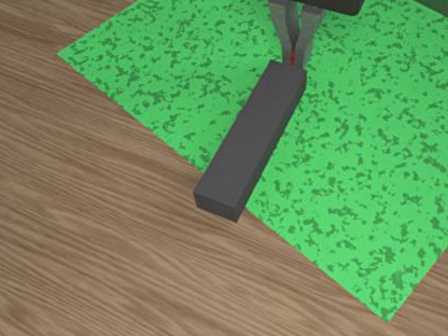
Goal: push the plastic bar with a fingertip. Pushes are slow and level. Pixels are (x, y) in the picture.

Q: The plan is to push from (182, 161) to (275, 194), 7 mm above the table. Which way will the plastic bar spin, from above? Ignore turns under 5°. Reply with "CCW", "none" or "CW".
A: CCW
